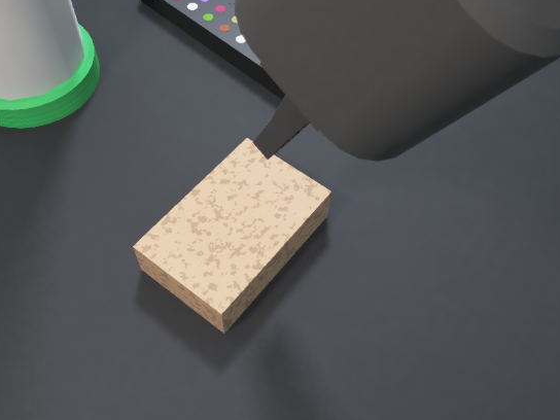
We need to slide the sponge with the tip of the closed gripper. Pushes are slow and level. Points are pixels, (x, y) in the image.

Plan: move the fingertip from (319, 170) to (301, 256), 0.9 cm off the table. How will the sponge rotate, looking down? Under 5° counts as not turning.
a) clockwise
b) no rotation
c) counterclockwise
a
